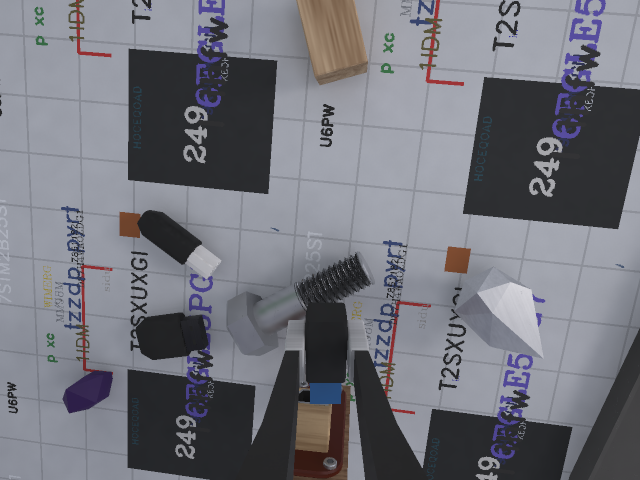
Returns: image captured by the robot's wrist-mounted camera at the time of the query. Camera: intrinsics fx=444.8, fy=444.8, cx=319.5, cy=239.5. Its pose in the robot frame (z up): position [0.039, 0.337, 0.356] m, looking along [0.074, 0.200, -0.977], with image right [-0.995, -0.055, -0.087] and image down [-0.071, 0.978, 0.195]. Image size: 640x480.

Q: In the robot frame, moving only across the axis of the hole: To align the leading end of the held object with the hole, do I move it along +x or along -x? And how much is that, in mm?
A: +x, 6 mm
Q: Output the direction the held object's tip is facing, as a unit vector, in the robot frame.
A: [-0.02, 0.93, -0.37]
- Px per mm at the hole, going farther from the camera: 1.2
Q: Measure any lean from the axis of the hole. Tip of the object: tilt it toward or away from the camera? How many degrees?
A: Toward, 22°
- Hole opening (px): (312, 396)
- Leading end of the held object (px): (325, 395)
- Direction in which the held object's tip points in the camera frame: [0.00, 0.84, 0.55]
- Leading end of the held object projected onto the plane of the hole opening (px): (324, 413)
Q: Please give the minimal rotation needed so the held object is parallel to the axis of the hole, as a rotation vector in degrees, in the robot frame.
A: [22, 0, -1]
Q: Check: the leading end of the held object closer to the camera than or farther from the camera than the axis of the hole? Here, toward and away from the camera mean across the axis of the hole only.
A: Closer
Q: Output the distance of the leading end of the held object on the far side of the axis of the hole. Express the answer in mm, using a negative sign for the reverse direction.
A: -13
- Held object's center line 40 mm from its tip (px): (326, 326)
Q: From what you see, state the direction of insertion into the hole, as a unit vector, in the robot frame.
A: [0.00, 1.00, 0.00]
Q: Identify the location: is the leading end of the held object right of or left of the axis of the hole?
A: Right
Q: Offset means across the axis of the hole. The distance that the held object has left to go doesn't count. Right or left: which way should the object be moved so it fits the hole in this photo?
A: left
